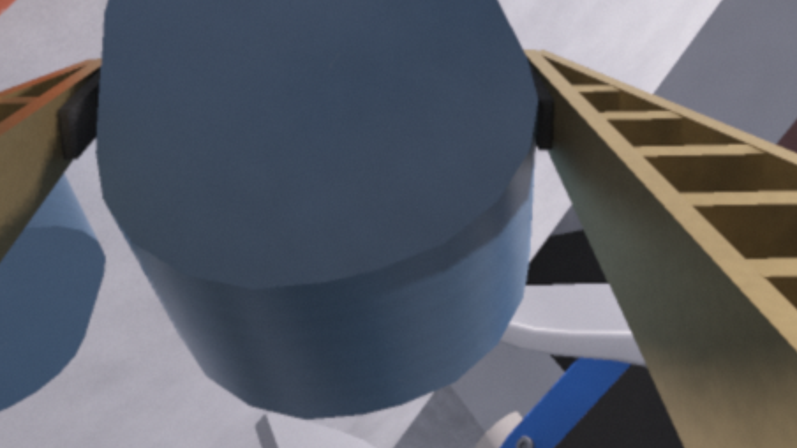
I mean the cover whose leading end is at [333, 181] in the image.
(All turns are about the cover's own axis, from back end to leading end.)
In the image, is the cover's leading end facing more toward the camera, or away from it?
Away

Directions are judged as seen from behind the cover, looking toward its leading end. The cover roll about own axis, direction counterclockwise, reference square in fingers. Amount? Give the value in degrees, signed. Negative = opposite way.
11

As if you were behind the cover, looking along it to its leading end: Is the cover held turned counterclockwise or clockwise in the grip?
Counterclockwise

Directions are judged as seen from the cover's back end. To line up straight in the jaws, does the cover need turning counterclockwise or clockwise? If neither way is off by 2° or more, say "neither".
Clockwise
